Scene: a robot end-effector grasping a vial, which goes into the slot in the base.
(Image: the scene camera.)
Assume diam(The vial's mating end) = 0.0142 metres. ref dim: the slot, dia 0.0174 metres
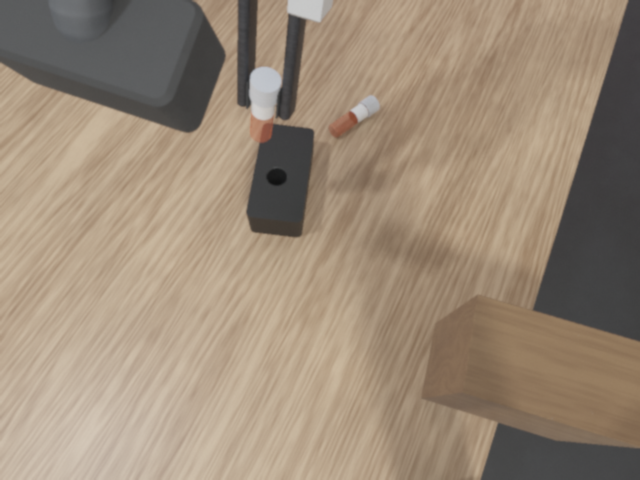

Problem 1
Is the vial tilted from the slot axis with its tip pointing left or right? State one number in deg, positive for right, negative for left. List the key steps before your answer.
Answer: Tip at [260, 134]
50 mm back along its center line: [265, 86]
If it were straight, that would be at [253, 81]
The difference has a component of 11.3 px right
At about 1.78 px/mm, that's 11.3 / 1.78 = 6.3 mm
Its tail end leans asin(6.3 / 50) = 7° that way, so its tip points left
So: -7
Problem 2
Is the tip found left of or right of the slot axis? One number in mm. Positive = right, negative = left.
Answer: -8.6
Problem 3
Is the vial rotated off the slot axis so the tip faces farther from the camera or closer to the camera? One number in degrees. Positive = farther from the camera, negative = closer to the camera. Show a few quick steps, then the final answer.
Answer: Tip at [260, 134]
50 mm back along its center line: [265, 86]
If it were straight, that would be at [253, 81]
The difference has a component of 4.8 px closer to the camera
At about 1.4 px/mm, that's 4.8 / 1.4 = 3.4 mm
Its tail end leans asin(3.4 / 50) = 4° that way, so its tip points farther from the camera
So: 4
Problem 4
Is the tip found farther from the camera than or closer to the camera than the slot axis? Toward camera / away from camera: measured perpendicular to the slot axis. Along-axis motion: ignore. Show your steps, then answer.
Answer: Tip at [260, 134], slot at [276, 176]
Gap along the axis ≈ 83.6 mm
Pushed straight in, it lands at [268, 192]
Its miss has a component of 15.5 px closer to the camera
Scale that way ≈ 1.03 px/mm
Offset = 15.5 / 1.03 = 15.0 mm
So: closer
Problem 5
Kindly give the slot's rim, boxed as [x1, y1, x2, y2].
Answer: [266, 167, 286, 185]
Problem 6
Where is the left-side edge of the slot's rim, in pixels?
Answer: [266, 177]
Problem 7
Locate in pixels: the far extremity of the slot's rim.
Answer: [275, 167]
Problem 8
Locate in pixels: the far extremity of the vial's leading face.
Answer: [259, 125]
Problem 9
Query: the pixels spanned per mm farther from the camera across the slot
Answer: 1.0
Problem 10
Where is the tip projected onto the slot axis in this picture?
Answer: [271, 114]
